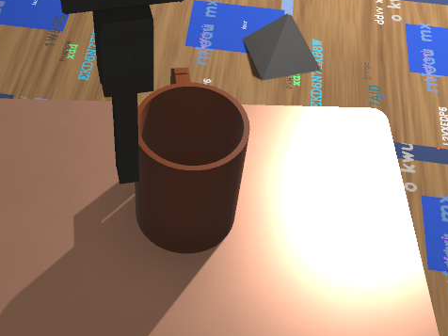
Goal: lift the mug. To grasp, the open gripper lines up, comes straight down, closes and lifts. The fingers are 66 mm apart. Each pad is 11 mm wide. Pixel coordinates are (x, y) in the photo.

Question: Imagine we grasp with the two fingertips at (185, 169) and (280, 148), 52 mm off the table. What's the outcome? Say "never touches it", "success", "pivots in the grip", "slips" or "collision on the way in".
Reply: success
